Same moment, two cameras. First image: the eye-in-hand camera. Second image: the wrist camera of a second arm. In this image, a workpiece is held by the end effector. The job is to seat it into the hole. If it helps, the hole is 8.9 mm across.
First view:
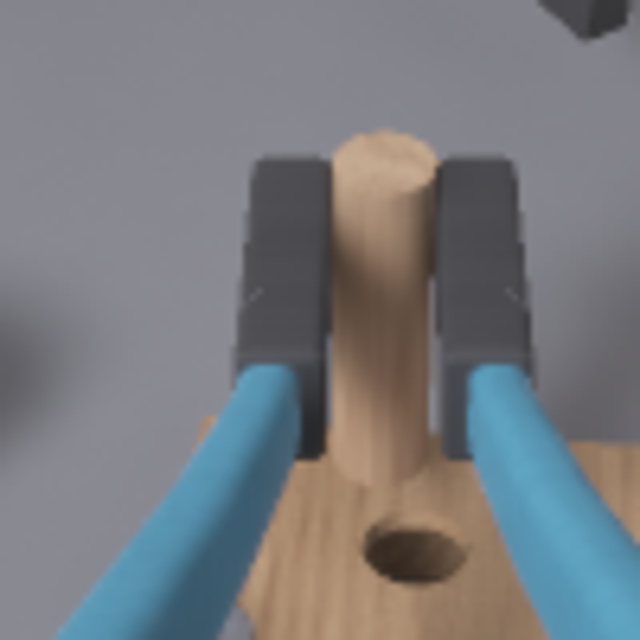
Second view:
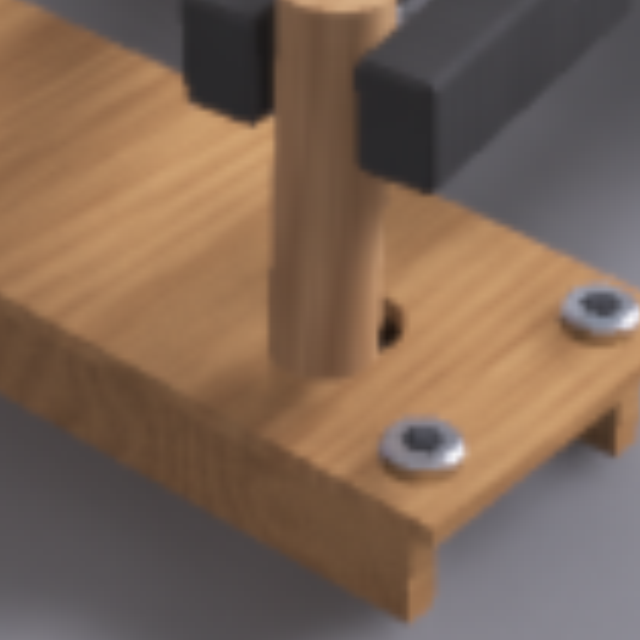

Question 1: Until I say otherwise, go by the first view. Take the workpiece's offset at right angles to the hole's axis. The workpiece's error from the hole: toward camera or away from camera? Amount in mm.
Away from camera, 8 mm.

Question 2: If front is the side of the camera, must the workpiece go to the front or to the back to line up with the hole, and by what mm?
To the front, 8 mm.

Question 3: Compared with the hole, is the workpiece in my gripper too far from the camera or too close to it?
It's too far from the camera.

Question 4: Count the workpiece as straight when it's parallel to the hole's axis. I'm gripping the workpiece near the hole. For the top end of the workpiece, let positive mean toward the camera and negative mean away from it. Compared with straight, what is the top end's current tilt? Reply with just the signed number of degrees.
3

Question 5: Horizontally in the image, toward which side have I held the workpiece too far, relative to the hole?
The left.
